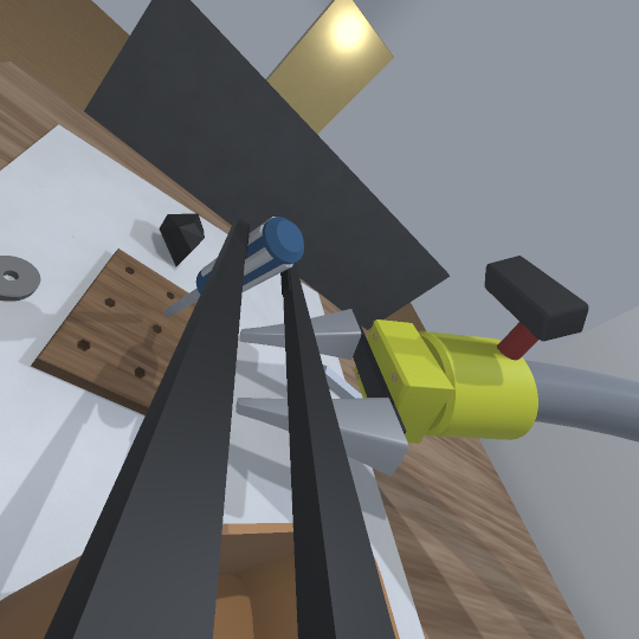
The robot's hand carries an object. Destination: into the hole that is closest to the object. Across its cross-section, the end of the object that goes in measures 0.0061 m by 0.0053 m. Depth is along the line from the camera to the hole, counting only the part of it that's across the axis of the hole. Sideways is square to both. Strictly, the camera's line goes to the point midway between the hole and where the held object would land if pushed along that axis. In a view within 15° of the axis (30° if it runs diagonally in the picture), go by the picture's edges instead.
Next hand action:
Swing the object's rear end 5.2 deg up in the image and 22.8 deg away from the camera, pivoting on its leading end. Move the object 2.8 mm down in the image and 0.7 mm away from the camera. Then guide it straight in.
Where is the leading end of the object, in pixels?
(167, 313)
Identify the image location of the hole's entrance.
(157, 328)
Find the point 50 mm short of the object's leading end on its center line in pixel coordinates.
(203, 290)
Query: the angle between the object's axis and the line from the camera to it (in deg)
24.4 deg
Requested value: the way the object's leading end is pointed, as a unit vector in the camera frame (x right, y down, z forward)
[-0.61, 0.38, 0.69]
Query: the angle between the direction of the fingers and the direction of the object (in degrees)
66.1 deg
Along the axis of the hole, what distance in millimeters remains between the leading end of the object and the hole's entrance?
15.7 mm
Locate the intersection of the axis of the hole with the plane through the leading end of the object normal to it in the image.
(171, 315)
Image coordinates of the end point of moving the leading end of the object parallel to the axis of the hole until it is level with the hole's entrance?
(153, 326)
